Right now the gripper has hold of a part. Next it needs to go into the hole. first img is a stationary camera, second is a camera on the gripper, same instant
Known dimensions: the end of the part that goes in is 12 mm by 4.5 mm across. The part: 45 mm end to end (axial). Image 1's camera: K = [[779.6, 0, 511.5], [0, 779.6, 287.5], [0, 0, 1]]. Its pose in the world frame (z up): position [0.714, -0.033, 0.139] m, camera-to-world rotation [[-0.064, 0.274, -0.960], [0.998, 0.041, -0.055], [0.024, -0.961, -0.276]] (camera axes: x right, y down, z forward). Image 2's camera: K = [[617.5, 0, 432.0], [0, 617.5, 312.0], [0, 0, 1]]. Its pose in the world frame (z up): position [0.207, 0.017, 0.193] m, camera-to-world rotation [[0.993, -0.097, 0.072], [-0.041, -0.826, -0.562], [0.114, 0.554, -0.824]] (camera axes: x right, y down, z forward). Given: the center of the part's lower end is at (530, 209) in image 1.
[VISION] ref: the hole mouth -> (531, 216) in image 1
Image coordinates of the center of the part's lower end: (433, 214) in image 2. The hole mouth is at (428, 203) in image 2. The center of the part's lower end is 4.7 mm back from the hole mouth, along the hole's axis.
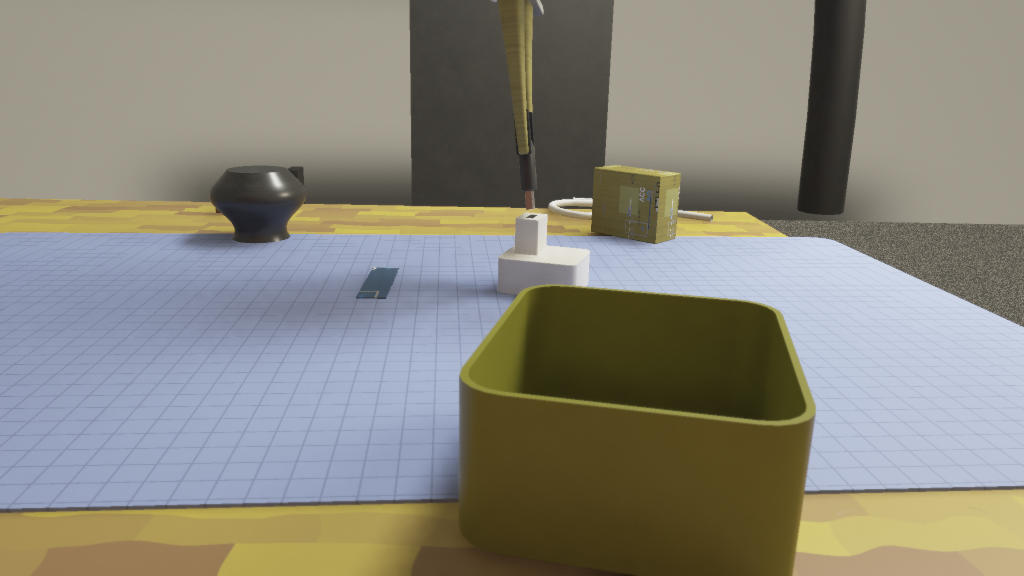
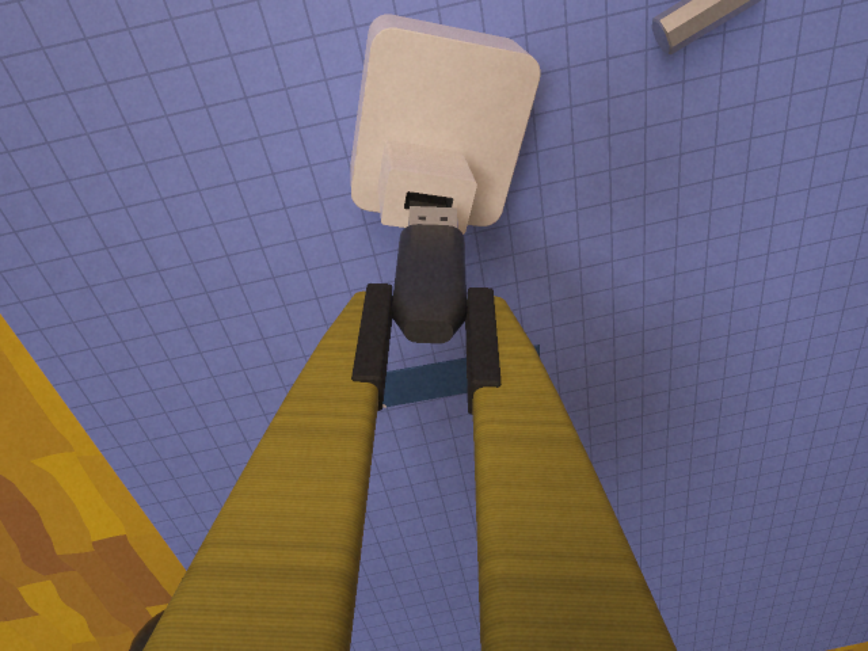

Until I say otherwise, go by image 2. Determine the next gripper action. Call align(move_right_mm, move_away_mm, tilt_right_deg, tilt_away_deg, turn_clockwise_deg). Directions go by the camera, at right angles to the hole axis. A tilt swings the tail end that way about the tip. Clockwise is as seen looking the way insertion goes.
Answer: align(-0.4, -1.0, 9, -4, 10)
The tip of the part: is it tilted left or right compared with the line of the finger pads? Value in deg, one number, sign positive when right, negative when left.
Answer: 0
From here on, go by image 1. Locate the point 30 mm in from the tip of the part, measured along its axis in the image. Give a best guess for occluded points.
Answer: (527, 162)
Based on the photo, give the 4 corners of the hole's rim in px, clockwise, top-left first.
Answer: (525, 217), (530, 214), (538, 215), (532, 218)
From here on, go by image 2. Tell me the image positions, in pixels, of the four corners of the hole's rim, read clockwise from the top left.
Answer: (406, 191), (454, 198), (449, 215), (403, 208)
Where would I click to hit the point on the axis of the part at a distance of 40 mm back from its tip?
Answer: (429, 317)
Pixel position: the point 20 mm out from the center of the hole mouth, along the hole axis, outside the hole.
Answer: (438, 238)
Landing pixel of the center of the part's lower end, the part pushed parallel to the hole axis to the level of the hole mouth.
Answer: (431, 206)
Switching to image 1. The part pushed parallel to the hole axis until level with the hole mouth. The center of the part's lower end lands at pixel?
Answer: (530, 216)
